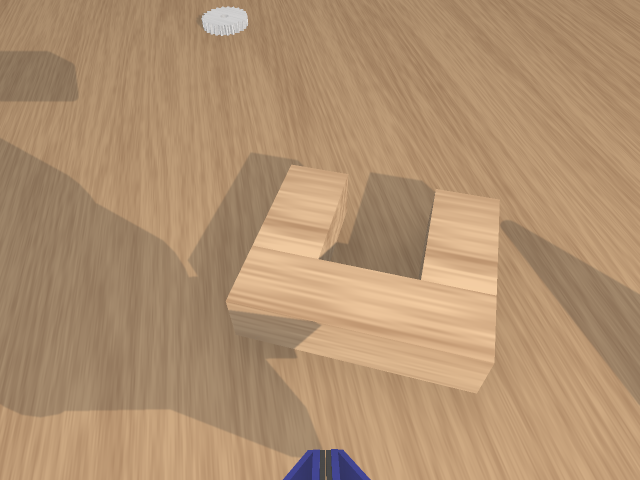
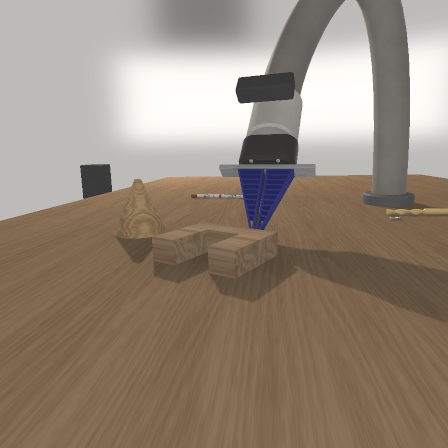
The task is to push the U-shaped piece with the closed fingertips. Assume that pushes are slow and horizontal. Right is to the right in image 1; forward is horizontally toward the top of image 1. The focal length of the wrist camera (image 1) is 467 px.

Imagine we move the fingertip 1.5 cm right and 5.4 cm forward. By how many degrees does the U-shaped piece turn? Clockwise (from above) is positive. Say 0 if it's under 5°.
0

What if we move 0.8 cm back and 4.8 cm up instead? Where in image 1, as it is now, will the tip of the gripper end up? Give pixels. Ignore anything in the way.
(324, 440)

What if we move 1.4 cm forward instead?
(325, 418)
